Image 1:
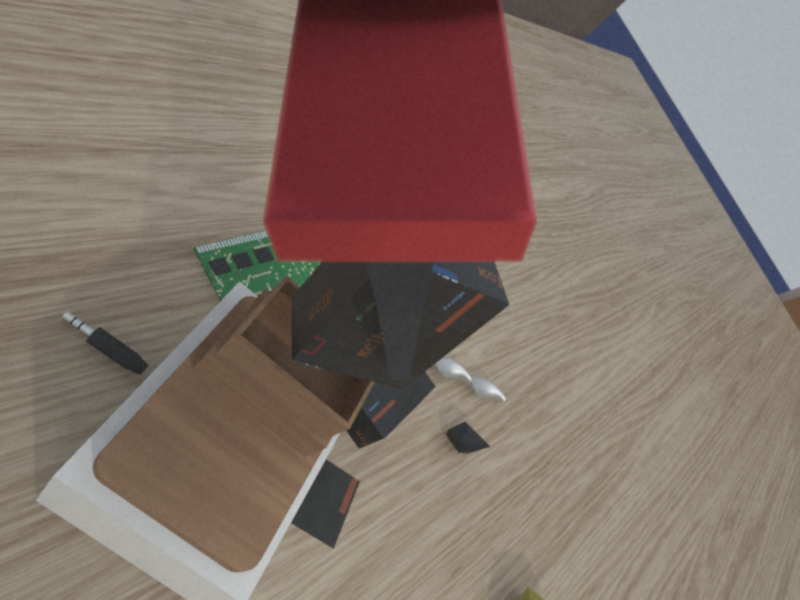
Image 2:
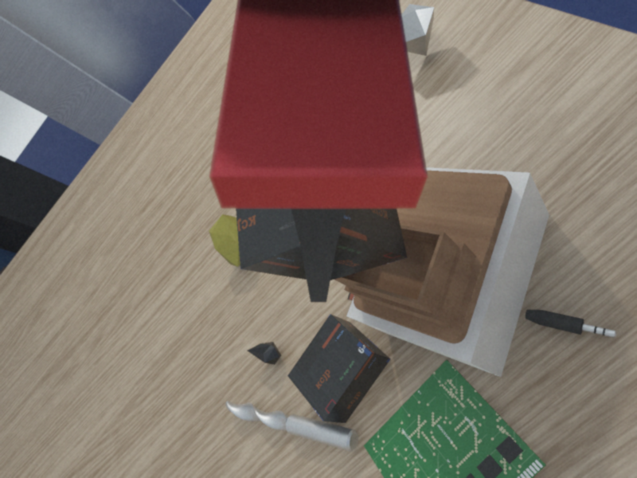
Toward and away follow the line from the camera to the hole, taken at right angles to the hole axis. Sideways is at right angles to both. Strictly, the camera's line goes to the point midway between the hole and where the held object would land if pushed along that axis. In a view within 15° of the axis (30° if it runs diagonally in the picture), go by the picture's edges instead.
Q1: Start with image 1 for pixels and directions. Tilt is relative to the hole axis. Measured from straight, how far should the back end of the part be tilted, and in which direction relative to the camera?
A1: 9.0°, toward the camera
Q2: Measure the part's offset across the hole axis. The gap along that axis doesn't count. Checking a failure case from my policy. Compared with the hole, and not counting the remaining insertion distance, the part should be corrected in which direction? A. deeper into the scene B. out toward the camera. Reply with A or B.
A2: B
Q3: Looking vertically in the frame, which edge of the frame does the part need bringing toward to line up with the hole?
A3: The top edge
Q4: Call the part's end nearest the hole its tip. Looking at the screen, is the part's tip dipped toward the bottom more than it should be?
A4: Yes
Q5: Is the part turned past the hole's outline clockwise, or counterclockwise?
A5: counterclockwise
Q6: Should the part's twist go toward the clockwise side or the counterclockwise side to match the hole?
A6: clockwise
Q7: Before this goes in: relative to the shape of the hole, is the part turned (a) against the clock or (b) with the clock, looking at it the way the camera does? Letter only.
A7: a
